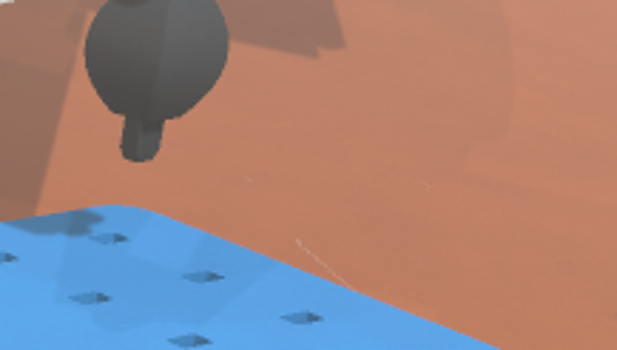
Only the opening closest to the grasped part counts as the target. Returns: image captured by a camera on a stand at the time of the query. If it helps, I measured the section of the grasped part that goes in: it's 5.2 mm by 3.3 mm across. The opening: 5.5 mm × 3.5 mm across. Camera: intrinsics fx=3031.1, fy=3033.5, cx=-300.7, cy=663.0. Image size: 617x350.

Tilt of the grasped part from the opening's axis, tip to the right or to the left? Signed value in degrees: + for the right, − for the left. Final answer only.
-1.5

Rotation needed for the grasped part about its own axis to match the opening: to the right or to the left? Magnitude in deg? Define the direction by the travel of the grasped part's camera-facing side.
Unclear from this view: probably between 29.0° left and 5.0° right. A closer look or another angle would help.

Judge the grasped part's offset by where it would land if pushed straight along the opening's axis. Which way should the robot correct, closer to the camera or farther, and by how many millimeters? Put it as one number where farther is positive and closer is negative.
+5 mm

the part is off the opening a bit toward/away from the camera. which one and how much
toward, 5 mm

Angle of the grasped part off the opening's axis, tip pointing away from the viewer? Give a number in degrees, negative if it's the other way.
-1.6

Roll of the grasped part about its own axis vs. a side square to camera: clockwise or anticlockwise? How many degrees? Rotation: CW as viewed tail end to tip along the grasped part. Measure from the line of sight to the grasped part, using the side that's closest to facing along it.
Unclear from this view: somewhere between 46.0° clockwise and 12.0° clockwise. I'd look again from closer, or from another side.

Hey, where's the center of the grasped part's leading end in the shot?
(137, 159)

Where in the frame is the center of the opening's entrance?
(108, 238)

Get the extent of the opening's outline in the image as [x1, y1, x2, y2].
[85, 232, 132, 244]

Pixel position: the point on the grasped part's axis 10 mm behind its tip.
(150, 85)

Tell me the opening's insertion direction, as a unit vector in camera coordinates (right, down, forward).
[-0.08, 0.90, 0.43]

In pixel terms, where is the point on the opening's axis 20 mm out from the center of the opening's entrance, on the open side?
(128, 94)

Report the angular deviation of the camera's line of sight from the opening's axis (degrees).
73.3

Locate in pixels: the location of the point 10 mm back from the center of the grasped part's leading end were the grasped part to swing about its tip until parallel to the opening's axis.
(148, 85)

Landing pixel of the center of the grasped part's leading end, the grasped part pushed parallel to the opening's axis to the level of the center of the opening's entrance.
(124, 250)

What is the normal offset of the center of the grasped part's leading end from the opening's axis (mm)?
5
